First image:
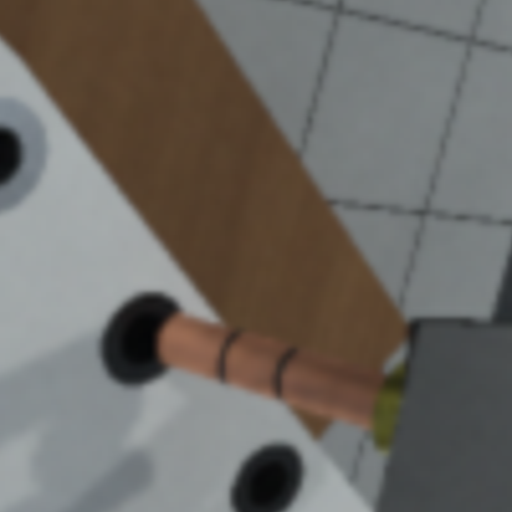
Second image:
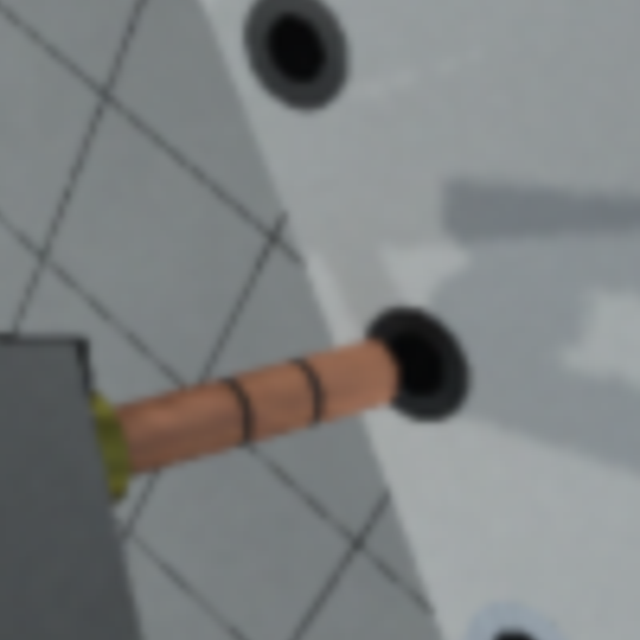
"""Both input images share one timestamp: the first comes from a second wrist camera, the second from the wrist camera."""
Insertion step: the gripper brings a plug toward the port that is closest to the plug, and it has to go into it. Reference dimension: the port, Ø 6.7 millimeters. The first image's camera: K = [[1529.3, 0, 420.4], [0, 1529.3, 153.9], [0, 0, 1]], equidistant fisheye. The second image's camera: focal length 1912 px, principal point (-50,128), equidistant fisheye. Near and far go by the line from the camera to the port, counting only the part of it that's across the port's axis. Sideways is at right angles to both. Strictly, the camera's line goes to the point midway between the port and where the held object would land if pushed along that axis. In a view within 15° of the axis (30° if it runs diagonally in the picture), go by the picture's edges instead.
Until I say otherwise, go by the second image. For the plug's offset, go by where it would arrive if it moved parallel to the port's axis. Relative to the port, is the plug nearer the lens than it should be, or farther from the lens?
Farther
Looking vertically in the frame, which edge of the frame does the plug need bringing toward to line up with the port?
The bottom edge
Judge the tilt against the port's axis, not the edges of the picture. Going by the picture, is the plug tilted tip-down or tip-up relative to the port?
tip-down
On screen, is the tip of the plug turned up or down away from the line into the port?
down
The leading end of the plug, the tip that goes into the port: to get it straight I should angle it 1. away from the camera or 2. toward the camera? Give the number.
1
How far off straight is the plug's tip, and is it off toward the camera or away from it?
12°, toward the camera
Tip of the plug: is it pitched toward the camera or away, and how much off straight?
Toward, 12°
